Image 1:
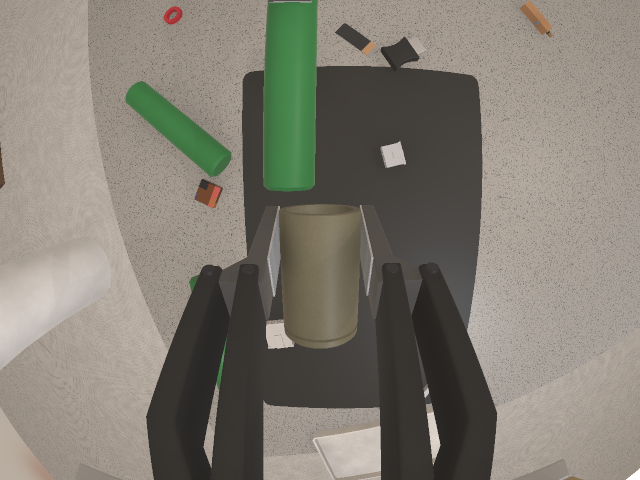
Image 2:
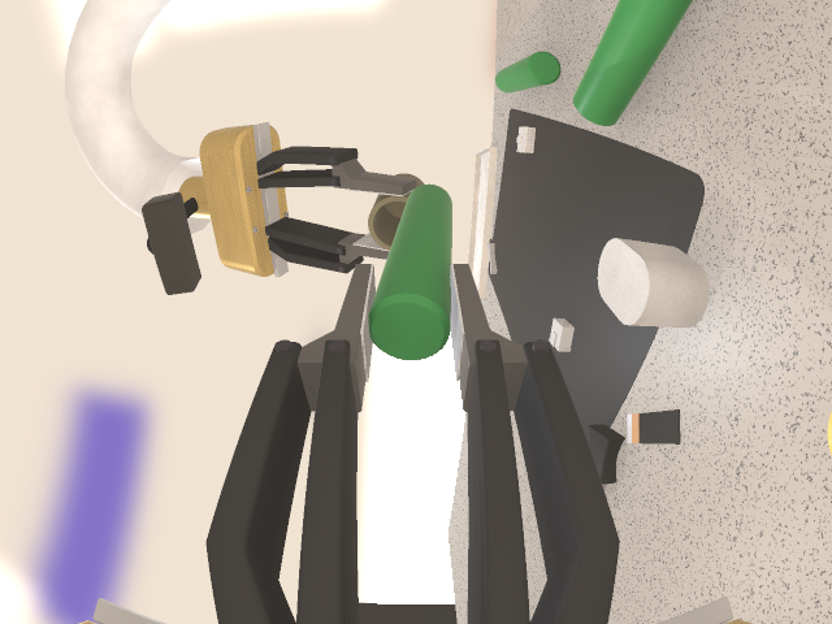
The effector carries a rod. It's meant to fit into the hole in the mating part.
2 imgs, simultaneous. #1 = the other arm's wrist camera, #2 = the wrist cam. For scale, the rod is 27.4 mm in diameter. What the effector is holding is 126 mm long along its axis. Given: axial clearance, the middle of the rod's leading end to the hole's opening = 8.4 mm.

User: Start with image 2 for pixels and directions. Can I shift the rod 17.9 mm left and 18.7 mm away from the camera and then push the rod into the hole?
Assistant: Not yet. Tilt the rod's rear end 3 deg right, pivoting on its tip. Then make that move, and push it straight in.

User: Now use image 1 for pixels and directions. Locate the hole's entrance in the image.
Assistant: (319, 208)

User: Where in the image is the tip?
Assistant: (289, 188)

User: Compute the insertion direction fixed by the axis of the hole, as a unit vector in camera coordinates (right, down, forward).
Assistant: [0.01, 0.97, 0.24]

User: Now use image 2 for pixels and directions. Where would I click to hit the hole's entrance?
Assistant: (397, 224)

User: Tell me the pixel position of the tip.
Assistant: (429, 205)

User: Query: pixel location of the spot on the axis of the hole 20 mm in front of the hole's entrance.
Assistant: (395, 236)

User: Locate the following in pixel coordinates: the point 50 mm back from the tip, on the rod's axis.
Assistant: (423, 238)

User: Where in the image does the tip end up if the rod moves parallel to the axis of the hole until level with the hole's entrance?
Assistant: (429, 201)

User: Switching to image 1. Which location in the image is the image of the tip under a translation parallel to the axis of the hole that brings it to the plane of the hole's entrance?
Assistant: (289, 204)

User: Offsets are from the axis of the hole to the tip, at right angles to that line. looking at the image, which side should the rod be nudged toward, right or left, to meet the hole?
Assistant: right

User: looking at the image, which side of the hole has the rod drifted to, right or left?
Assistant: left
